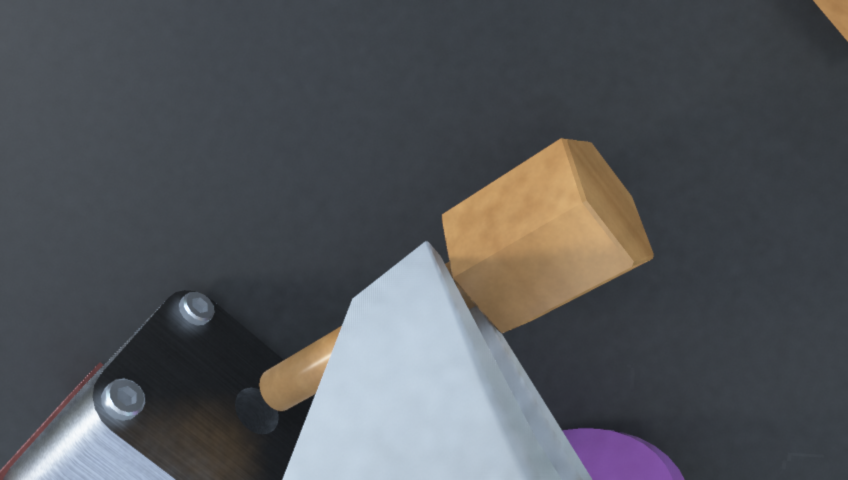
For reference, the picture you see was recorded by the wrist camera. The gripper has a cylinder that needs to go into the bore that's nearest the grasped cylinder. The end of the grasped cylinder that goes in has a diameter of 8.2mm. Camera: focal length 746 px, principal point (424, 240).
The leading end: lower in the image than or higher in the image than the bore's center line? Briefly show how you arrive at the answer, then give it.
Leading end at (275, 391), bore at (257, 410)
Gap along the axis ≈ 6.7 mm
Pushed straight in, it lands at (255, 407)
Its miss has a component of 3.8 px toward the top of the picture
Scale that way ≈ 5.18 px/mm
Offset = 3.8 / 5.18 = 0.7 mm
Answer: higher

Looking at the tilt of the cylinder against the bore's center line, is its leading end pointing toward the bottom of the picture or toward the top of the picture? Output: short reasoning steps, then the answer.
Leading end at (275, 391)
50 mm back along its center line: (481, 272)
If it were straight, that would be at (458, 240)
The difference has a component of 39.2 px toward the bottom of the picture
At about 6.36 px/mm, that's 39.2 / 6.36 = 6.2 mm
Its back end leans asin(6.2 / 50) = 7° that way, so its leading end points toward the top of the picture
Answer: up
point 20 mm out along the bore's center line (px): (320, 359)
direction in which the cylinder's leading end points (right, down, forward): [-0.74, 0.47, 0.48]
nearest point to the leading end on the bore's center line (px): (277, 394)
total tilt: 7°
